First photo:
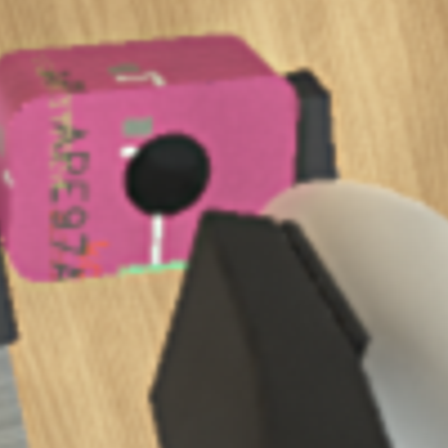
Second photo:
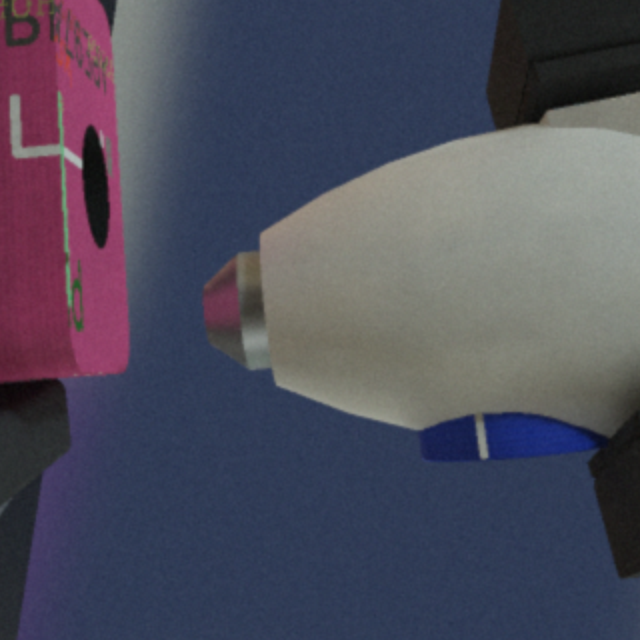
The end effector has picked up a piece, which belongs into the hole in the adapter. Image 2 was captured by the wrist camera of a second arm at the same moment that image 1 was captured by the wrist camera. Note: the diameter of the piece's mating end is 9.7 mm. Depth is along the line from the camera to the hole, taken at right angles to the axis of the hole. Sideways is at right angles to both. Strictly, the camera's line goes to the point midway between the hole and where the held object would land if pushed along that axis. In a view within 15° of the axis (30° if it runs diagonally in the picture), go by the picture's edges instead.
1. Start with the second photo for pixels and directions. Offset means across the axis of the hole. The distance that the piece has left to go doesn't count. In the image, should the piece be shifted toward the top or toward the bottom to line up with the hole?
Toward the top
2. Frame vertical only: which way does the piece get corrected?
Toward the top
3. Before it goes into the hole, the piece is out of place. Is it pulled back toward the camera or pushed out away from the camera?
Pulled back
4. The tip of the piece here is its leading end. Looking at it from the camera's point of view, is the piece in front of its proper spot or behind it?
front
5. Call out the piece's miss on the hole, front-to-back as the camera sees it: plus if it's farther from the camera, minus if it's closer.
-3.7 mm
